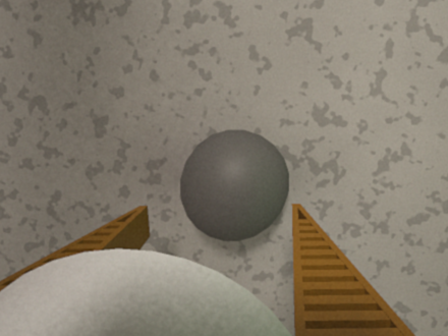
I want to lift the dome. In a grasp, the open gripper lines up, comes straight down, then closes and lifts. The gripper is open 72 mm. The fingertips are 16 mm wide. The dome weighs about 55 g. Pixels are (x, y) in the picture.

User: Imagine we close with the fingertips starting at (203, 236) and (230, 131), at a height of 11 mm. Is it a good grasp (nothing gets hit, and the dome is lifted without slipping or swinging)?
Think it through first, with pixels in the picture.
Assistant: Way in: clear.
The fingers overlap it by 24 mm from their tips.
Width at the pads: 66 mm
Once gripped, the pads press on it about 20° from head-on.
Weight: about 55 g
Center of mass: (232, 190), 11 mm horizontally from the middle of where it's gripped
The pads can hold that.
Answer: Yes
